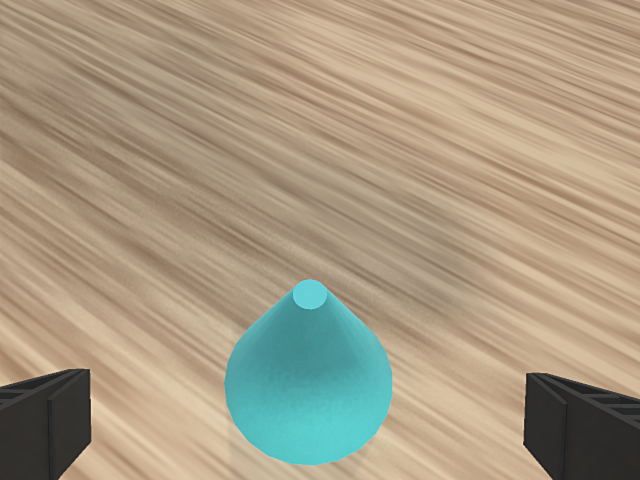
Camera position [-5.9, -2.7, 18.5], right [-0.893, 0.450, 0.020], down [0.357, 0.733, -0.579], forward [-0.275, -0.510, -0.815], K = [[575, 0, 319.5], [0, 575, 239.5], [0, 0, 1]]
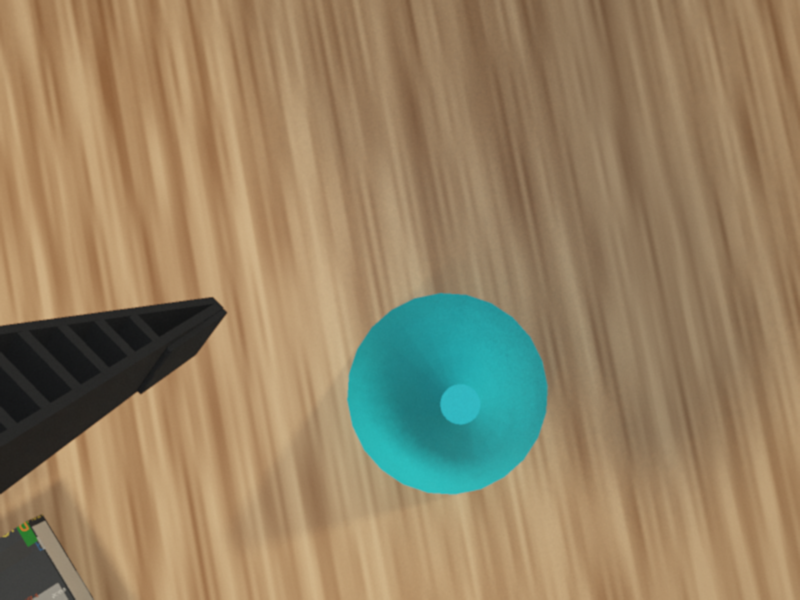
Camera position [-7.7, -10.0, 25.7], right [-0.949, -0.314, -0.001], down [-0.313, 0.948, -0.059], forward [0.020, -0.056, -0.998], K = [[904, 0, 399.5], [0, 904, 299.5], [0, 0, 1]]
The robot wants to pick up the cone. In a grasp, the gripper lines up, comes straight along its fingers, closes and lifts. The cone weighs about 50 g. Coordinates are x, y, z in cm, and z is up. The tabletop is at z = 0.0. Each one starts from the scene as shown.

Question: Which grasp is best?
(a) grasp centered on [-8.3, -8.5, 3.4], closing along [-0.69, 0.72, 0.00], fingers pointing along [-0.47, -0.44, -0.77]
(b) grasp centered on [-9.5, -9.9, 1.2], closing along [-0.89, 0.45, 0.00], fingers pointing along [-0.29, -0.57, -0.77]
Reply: (b)
